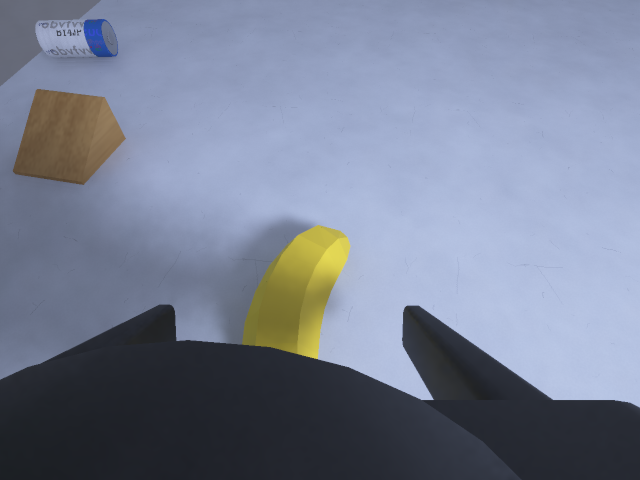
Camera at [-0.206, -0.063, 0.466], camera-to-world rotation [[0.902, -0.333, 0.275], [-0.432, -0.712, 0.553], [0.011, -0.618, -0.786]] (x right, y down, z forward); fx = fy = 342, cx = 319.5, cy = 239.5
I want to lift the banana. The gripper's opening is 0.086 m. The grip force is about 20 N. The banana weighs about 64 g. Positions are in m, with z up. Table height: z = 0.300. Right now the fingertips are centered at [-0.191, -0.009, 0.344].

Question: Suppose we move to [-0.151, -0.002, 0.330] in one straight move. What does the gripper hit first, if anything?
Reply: The banana

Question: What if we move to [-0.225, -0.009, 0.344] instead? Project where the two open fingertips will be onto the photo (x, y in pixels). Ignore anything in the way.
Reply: [79, 364] and [323, 364]

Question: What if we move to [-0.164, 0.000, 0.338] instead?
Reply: [240, 288] and [440, 289]
